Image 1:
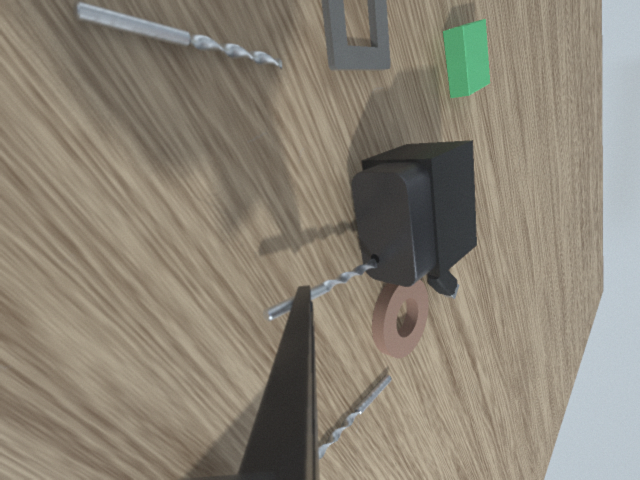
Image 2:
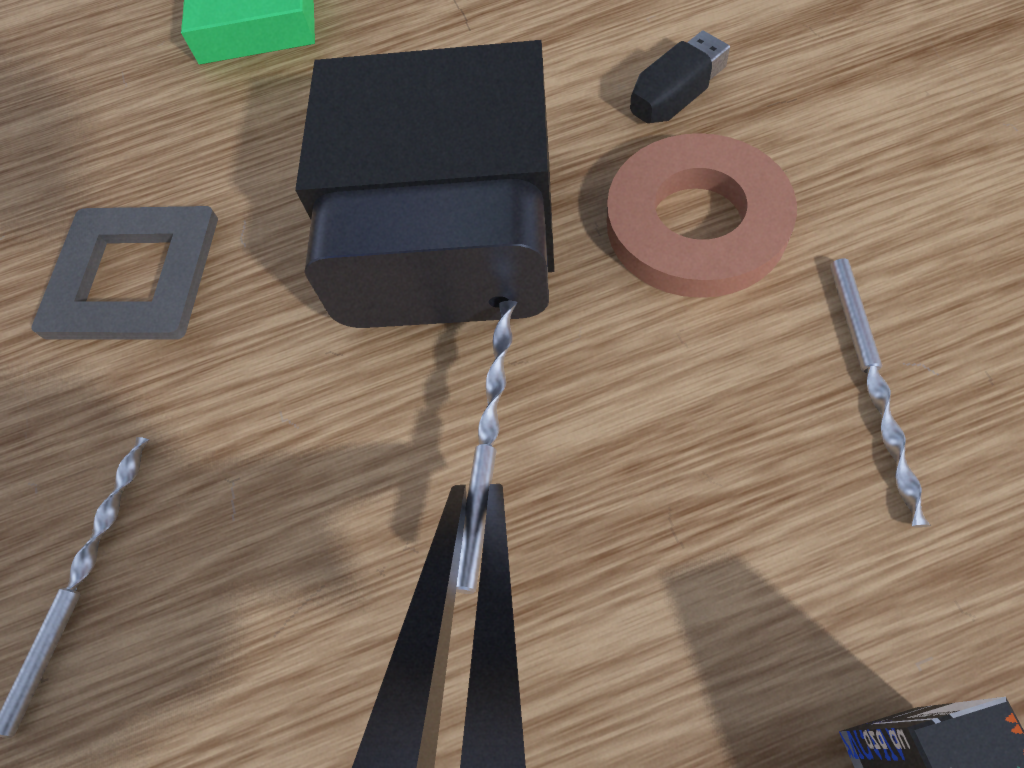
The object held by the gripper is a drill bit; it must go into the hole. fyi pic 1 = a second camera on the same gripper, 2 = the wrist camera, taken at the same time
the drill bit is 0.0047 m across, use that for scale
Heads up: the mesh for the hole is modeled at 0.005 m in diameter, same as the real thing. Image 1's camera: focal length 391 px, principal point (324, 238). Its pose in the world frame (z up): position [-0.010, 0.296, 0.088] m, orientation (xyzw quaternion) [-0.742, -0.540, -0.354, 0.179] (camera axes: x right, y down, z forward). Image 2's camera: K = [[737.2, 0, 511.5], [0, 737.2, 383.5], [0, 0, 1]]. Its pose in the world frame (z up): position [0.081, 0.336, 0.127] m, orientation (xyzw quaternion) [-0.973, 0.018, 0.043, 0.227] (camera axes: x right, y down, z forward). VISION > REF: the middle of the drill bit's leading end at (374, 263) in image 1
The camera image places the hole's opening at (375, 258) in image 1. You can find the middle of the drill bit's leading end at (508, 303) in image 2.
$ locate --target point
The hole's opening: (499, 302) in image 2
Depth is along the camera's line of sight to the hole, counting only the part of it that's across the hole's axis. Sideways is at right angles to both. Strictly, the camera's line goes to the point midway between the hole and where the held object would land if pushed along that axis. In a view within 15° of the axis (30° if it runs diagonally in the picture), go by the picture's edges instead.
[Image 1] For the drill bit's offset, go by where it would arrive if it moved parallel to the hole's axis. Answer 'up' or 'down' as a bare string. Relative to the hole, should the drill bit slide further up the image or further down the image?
up

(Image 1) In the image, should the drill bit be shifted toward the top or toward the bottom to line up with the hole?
Toward the top

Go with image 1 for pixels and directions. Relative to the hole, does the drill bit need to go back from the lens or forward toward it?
Forward toward the lens, 1 mm.

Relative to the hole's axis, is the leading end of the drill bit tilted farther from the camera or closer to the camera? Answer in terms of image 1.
farther

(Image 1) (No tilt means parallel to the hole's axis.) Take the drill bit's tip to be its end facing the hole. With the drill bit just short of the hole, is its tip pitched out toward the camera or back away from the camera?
Back away from the camera

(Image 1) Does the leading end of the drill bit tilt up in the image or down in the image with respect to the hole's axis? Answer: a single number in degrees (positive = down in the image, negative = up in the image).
5
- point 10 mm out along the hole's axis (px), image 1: (362, 267)
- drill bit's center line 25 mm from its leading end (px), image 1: (342, 278)
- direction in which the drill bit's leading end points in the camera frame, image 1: [0.66, -0.23, 0.72]
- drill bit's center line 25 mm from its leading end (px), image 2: (494, 395)
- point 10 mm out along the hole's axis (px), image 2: (499, 338)
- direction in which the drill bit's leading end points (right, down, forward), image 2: [0.12, -0.87, 0.47]
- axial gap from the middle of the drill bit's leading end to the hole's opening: 0 mm
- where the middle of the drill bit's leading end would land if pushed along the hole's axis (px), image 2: (508, 301)
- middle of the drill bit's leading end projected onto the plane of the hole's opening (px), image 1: (375, 262)

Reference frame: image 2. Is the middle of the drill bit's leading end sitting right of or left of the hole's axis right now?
right

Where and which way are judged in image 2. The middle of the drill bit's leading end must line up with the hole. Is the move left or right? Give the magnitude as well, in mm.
2 mm left
